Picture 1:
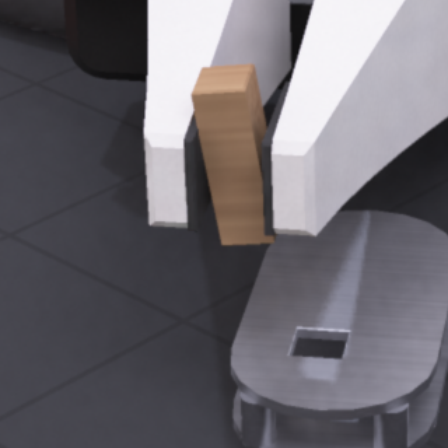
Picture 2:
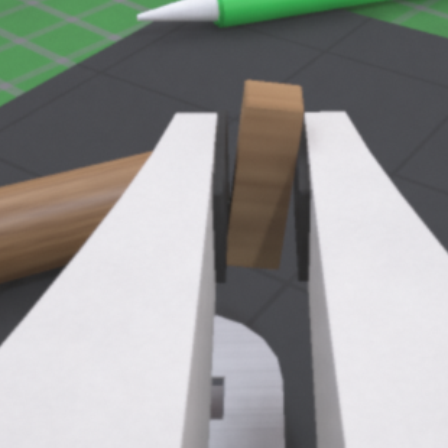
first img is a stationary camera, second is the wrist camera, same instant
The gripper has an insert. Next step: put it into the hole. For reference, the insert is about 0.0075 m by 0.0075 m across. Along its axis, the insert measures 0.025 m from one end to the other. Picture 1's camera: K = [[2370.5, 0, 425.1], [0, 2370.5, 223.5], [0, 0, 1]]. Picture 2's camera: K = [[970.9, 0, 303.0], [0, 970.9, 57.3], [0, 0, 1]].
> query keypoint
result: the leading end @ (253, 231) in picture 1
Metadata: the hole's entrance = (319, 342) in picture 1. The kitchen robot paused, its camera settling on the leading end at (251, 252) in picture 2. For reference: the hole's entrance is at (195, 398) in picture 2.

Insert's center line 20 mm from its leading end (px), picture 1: (228, 108)
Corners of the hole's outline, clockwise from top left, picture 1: (297, 327), (349, 331), (341, 358), (289, 355)
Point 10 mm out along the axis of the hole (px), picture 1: (318, 284)
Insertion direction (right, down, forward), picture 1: [-0.01, 0.88, 0.48]
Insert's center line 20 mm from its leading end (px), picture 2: (269, 127)
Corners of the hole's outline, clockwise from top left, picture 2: (171, 378), (223, 377), (222, 418), (166, 420)
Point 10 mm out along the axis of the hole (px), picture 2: (193, 346)
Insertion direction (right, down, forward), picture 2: [-0.01, 0.89, 0.46]
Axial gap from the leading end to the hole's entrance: 21.5 mm
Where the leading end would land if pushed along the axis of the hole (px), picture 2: (252, 366)
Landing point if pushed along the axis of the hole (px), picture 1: (257, 360)
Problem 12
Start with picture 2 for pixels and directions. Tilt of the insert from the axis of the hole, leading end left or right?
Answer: Left
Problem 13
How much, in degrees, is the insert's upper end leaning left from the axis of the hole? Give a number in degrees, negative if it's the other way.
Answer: -8
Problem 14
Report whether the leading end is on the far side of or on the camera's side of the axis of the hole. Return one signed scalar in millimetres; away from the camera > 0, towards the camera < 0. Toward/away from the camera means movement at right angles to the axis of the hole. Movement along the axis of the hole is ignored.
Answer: 5.5
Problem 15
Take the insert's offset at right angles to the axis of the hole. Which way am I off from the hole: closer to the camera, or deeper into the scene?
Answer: Deeper into the scene.
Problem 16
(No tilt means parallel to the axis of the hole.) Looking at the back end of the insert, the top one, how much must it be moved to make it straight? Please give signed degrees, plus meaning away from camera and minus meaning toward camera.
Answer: -3°
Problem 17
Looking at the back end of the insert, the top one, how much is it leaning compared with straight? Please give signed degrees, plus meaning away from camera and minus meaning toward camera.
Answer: +3°
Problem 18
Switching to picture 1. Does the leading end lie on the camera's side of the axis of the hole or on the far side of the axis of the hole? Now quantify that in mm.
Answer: Camera's side, 4.3 mm
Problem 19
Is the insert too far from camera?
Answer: No
